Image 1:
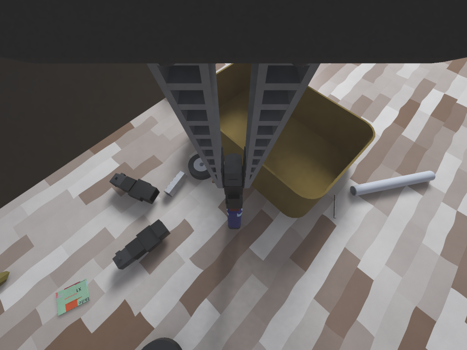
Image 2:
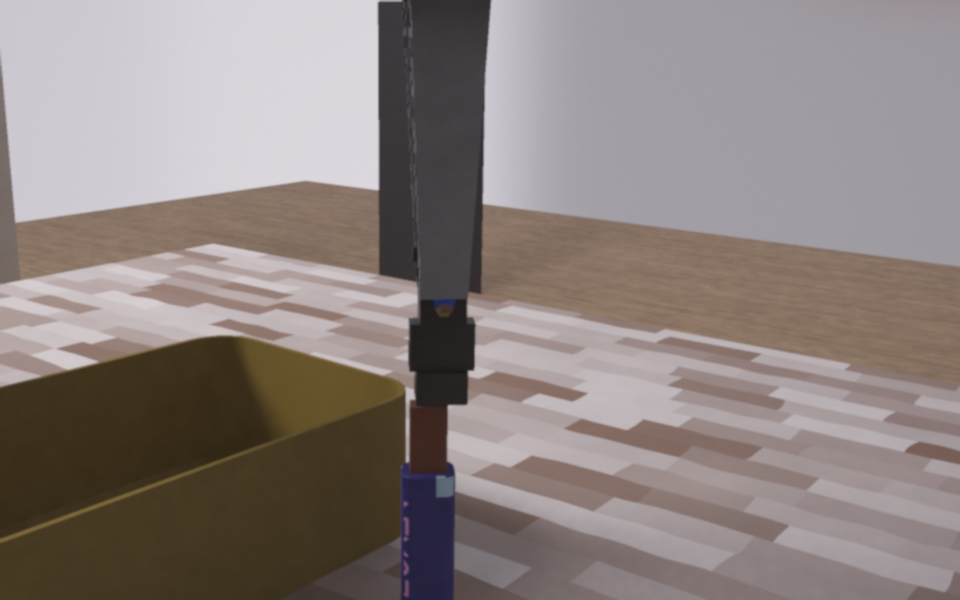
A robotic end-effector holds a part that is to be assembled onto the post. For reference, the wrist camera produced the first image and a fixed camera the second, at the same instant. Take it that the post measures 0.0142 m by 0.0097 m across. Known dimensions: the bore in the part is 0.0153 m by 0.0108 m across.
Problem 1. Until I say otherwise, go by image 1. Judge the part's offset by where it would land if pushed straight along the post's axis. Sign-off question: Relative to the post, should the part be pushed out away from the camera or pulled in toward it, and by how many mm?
Out away from the camera, 4.5 mm
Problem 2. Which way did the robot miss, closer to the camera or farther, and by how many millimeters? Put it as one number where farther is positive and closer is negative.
-4.5 mm
